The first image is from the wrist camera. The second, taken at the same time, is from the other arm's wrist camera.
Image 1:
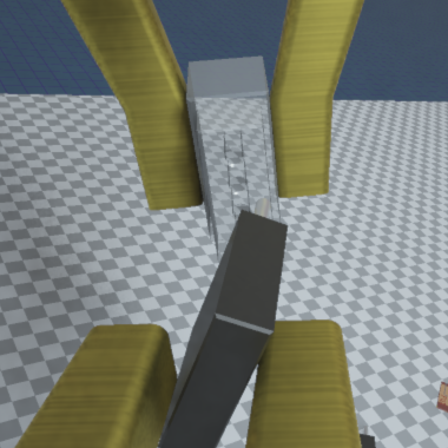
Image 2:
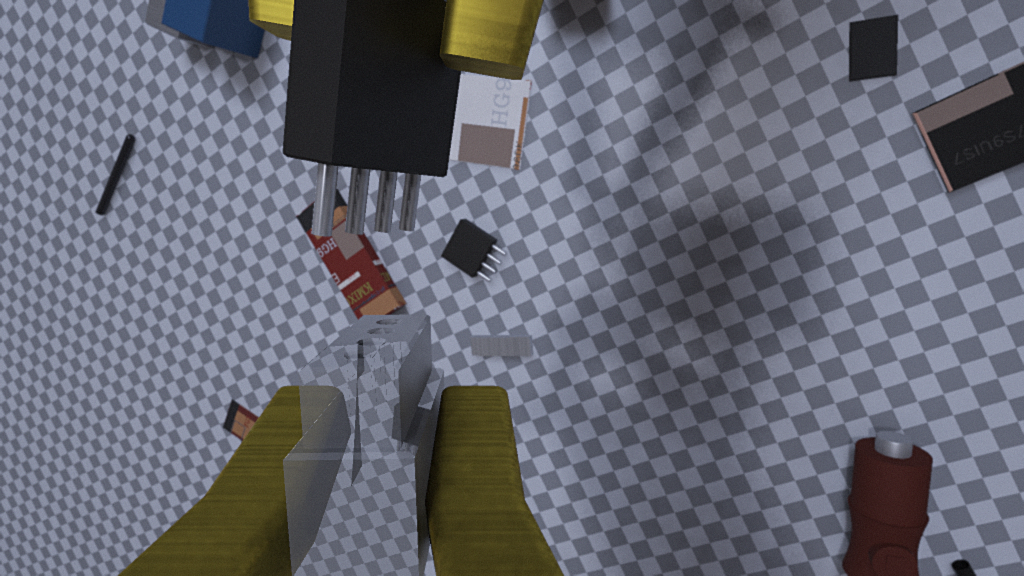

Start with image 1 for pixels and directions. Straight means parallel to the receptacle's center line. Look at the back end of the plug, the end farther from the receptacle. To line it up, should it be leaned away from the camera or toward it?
Away

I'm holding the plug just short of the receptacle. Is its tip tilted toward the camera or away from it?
Away from the camera.

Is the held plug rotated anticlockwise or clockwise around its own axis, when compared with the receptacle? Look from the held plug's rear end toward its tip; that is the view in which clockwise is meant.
Clockwise

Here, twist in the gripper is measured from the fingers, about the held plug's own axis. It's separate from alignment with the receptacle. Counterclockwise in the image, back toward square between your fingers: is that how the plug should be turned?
Yes

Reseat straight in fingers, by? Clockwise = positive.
-24.7°

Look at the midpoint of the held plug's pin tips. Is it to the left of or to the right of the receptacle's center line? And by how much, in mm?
Right, 0.3 mm

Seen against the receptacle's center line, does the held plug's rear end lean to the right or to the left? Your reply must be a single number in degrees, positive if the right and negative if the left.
-9.8

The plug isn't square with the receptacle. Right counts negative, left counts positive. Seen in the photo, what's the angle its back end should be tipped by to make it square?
-9.8°

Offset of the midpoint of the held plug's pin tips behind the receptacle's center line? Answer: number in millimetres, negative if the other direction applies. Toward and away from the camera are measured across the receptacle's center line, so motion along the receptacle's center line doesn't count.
0.0
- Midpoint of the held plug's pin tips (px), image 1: x=245, y=246
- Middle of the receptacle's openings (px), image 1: x=239, y=199
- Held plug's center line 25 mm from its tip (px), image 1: x=214, y=381
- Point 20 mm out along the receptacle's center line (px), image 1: x=245, y=282
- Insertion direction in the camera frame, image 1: [-0.18, -0.53, 0.83]
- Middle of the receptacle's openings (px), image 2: x=376, y=336
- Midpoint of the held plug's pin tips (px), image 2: x=368, y=231
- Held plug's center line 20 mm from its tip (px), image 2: x=388, y=49
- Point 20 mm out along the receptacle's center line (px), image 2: x=368, y=164
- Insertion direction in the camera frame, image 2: [0.01, 0.99, 0.16]
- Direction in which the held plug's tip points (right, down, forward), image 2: [-0.16, 0.97, 0.20]
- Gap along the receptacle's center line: 12.3 mm
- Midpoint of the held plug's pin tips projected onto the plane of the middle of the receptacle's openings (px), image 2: x=373, y=336
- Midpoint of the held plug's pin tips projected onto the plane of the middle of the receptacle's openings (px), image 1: x=241, y=198

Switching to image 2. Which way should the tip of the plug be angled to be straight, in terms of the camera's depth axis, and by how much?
Toward the camera, 4.9°

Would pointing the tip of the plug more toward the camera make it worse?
No
